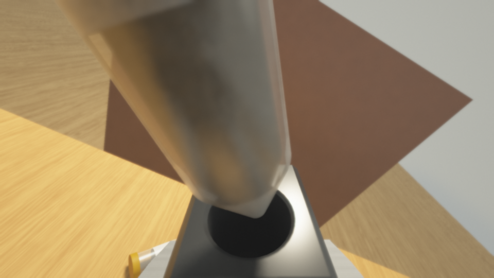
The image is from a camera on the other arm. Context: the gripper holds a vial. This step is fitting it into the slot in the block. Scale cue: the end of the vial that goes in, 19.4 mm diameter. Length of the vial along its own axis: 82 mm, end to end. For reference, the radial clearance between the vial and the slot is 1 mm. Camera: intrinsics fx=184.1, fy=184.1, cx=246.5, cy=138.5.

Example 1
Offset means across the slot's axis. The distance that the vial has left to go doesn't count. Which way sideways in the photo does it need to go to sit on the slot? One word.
left
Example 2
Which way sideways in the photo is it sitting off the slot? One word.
right
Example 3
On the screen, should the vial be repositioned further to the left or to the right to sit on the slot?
It should be repositioned further to the left.
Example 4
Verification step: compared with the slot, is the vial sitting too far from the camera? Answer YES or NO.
NO
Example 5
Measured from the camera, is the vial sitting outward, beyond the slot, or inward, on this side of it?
Inward
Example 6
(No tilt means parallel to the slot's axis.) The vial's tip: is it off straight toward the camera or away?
Away, by 10°.
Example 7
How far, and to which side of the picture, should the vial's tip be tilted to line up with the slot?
12° to the left
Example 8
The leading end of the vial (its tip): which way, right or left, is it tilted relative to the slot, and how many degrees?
Right, 12°
